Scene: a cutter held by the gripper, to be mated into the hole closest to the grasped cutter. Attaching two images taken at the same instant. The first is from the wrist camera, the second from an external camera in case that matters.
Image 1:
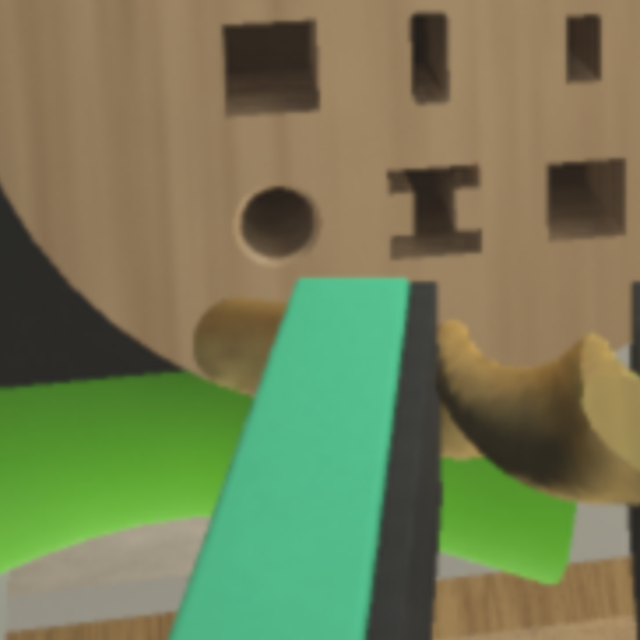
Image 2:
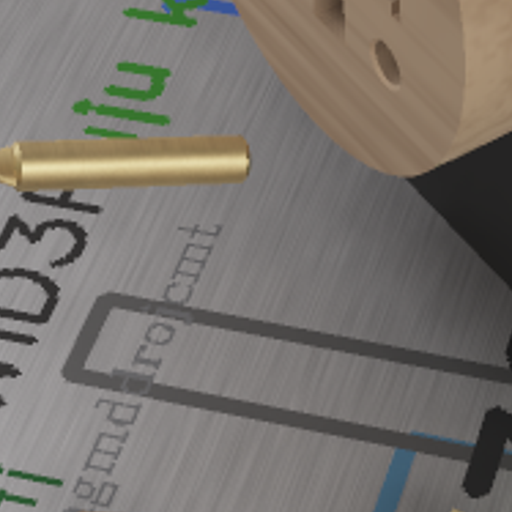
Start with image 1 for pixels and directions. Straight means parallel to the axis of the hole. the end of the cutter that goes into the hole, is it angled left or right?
left

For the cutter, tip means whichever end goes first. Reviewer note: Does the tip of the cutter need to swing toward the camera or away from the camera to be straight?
The tip needs to swing 18° toward the camera.

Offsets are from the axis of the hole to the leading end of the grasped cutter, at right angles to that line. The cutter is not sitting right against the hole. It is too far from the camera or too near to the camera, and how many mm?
Too far from the camera, by 2 mm.

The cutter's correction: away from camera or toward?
Toward the camera.

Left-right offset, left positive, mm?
5 mm

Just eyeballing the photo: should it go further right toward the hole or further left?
It should go further right.
